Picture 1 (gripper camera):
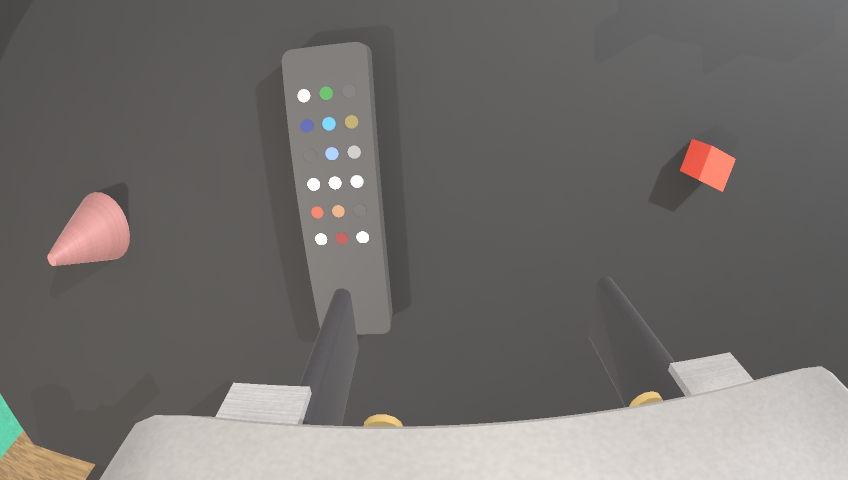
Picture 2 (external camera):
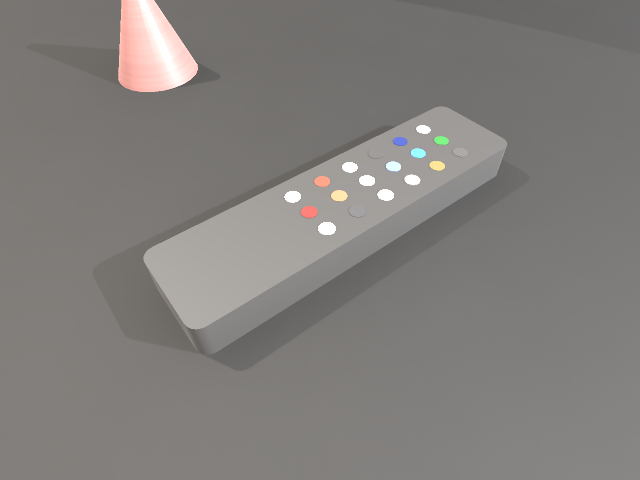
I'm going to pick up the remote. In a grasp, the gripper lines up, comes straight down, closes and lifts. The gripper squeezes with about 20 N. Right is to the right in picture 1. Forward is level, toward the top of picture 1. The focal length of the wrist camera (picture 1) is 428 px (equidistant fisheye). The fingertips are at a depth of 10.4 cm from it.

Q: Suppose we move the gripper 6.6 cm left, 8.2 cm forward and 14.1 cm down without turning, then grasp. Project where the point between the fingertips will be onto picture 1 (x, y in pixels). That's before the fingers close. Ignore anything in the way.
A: (326, 31)

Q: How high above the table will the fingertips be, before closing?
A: 0.6 cm

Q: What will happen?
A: It slips out as the fingers close.
